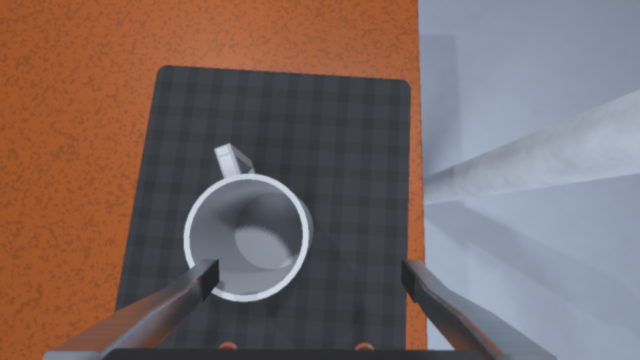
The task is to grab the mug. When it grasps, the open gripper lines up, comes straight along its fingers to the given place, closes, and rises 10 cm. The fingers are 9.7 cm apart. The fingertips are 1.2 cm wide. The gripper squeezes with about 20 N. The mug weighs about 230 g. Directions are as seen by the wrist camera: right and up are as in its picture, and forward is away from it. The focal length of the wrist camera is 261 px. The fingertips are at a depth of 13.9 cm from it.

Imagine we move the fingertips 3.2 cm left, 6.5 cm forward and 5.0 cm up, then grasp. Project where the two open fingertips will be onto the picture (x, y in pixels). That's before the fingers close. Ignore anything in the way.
(210, 178) and (334, 178)

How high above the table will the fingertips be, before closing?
6.0 cm

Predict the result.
It's held firmly, and lifts cleanly.

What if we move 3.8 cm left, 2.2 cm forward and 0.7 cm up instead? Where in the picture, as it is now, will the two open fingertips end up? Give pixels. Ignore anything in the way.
(171, 247) and (328, 247)

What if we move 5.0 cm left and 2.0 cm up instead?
(126, 233) and (307, 233)

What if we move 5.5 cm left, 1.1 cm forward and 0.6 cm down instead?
(131, 273) and (299, 273)
